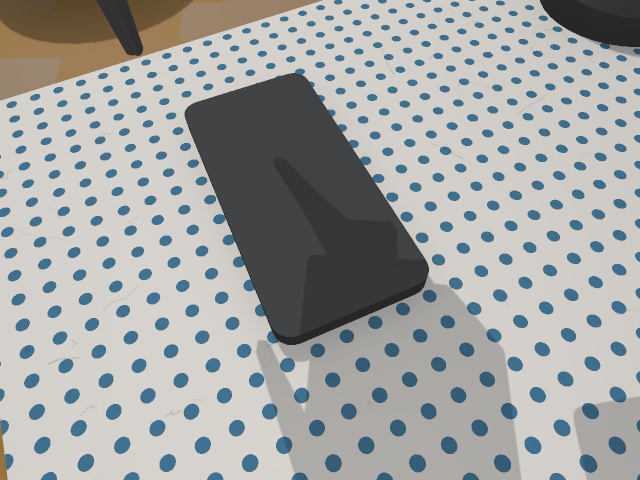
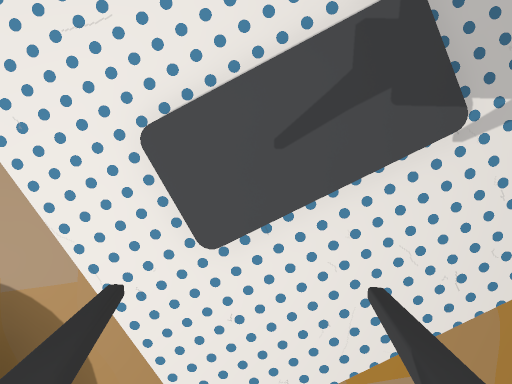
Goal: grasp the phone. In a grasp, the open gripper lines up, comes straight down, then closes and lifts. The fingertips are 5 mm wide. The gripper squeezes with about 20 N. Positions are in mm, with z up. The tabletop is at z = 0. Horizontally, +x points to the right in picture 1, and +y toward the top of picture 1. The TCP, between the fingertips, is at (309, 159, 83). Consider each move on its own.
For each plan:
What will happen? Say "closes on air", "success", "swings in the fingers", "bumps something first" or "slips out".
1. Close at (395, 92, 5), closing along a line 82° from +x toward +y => slips out
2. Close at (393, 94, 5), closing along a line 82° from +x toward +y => slips out
